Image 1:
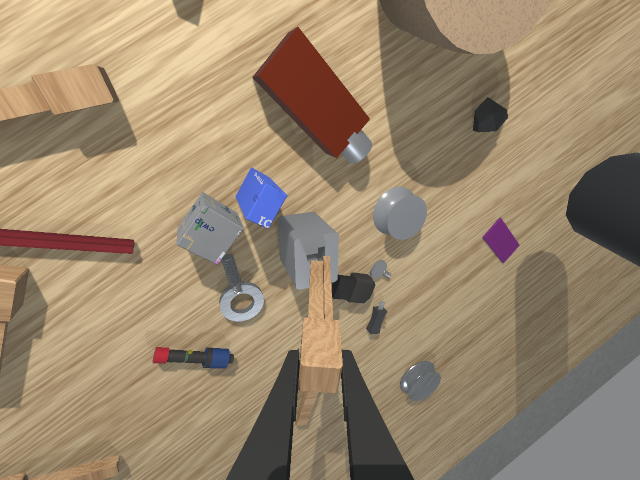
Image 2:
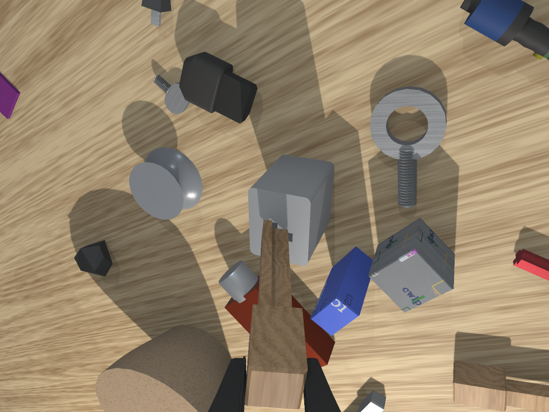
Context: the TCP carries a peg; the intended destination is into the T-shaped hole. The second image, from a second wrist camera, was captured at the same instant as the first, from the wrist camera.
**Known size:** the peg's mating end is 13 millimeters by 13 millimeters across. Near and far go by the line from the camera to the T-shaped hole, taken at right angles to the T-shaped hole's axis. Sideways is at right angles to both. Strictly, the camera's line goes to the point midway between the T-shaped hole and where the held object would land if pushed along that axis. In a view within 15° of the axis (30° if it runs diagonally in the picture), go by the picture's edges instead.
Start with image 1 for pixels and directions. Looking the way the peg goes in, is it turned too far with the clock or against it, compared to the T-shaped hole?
With it

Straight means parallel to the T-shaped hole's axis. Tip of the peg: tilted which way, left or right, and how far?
19° to the right

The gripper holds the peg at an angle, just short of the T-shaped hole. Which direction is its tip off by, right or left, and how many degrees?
Right, 19 degrees

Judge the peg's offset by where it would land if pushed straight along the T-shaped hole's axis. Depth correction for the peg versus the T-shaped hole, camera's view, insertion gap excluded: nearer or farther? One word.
nearer

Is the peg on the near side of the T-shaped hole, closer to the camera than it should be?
No
